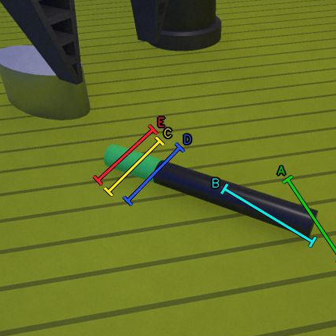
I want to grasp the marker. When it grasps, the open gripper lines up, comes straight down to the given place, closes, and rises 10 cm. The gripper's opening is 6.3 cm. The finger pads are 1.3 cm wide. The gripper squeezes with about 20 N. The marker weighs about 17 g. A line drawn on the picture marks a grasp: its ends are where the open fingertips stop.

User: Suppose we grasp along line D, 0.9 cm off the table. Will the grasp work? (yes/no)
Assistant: yes
